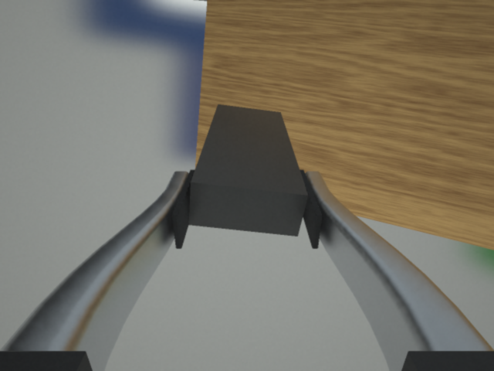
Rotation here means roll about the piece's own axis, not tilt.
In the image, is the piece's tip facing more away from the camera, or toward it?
Away
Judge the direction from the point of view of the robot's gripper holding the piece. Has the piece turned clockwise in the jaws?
Yes
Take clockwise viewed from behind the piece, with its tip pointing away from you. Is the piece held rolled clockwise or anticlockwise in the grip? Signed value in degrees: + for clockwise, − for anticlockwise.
+7.2
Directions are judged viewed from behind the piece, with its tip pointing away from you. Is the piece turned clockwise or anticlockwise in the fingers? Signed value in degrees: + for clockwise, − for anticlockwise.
+7.2
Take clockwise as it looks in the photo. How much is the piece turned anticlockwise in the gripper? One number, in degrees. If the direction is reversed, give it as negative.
-7.2
